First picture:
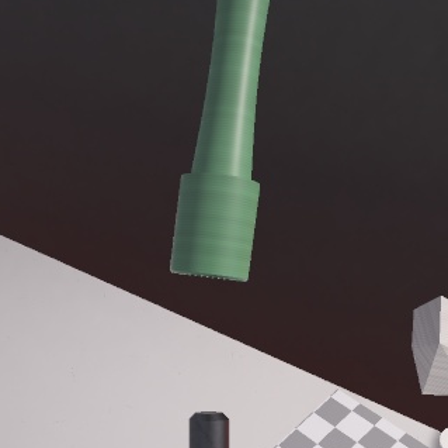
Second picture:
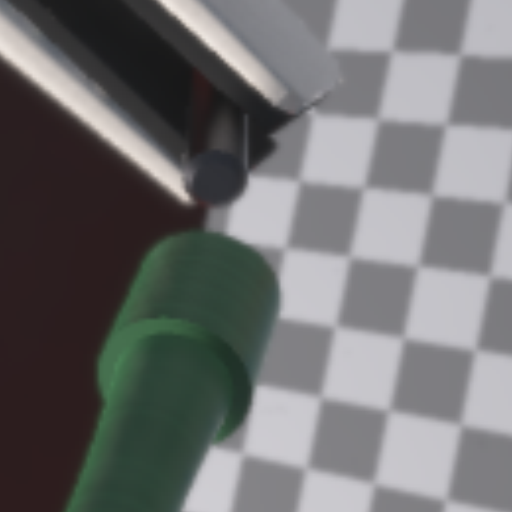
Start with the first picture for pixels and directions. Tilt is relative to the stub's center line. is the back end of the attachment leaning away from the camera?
no

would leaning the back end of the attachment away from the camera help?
yes

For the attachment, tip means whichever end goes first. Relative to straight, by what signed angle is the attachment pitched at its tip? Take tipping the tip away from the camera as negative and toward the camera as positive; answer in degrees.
-6.6°

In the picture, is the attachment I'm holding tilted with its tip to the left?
Yes
